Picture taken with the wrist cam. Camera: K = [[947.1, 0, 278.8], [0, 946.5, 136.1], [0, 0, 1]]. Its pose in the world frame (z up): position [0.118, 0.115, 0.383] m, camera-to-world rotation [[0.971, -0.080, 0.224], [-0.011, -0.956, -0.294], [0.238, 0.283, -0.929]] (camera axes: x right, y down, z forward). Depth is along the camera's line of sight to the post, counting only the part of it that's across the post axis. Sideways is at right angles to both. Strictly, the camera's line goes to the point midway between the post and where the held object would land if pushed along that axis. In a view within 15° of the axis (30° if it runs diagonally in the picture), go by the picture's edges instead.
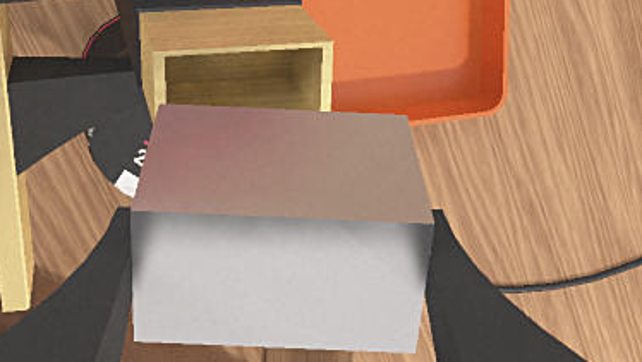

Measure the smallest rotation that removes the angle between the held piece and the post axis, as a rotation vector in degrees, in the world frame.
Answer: [-4, 13, 2]
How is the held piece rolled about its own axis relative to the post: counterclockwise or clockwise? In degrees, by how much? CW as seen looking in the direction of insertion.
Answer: Clockwise, 1°
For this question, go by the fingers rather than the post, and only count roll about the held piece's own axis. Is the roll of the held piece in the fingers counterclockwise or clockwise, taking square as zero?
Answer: Clockwise
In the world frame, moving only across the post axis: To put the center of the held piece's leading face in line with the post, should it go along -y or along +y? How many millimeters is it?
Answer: +y, 3 mm
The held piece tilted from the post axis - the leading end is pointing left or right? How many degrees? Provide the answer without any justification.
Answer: Right, 14°
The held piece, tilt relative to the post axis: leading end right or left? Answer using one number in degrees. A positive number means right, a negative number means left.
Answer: 14
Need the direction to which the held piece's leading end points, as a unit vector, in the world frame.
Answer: [0.24, 0.19, -0.95]
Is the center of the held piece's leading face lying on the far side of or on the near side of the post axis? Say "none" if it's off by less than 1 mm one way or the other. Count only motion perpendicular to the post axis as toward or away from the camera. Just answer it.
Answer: Far side
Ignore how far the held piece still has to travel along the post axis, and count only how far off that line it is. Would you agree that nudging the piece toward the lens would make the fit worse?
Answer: No
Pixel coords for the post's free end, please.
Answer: [245, 87]
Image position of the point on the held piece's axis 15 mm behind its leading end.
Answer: [279, 224]
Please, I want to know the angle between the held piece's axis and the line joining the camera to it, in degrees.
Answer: 30°
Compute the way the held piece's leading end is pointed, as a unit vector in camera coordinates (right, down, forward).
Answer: [0.01, -0.47, 0.88]
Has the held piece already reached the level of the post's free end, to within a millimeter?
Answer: No
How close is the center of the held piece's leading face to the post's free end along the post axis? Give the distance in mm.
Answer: 25 mm
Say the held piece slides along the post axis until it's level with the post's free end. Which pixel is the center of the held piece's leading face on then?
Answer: [245, 103]
